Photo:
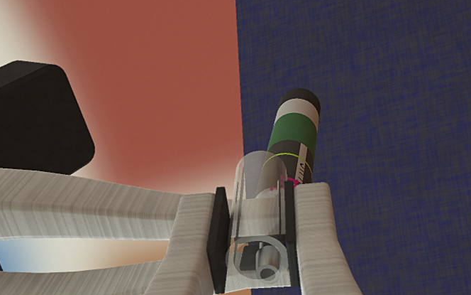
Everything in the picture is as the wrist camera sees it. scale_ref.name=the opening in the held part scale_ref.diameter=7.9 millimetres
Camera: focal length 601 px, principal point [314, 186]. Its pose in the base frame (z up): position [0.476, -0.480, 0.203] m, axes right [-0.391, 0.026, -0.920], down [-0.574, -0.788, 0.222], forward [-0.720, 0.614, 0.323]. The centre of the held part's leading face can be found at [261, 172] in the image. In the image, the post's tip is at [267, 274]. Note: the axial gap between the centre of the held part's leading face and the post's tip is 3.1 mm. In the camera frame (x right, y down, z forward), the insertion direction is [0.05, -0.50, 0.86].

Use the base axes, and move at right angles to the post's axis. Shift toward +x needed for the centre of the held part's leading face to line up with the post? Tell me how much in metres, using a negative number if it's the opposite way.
-0.025

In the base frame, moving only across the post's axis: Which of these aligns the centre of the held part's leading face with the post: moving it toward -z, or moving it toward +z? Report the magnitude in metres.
0.011 m +z

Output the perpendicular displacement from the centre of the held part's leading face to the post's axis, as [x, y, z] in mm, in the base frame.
[-24.9, -10.8, 10.5]

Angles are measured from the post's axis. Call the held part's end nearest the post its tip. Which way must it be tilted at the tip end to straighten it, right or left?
right

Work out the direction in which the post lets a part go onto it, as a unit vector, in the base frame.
[-0.35, 0.93, 0.12]

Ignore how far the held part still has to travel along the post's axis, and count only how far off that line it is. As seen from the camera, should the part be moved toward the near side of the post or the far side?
far

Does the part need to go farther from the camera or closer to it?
Farther from the camera, by 28 mm.

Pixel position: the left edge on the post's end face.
[255, 272]

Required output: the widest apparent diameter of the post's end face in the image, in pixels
25

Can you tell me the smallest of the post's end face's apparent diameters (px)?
19

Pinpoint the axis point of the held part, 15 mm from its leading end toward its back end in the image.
[259, 212]

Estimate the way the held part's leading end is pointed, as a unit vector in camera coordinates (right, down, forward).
[-0.06, -0.50, 0.86]

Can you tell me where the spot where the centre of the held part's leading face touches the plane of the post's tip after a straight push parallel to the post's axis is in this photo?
[263, 165]

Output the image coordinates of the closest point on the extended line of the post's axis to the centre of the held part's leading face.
[266, 283]
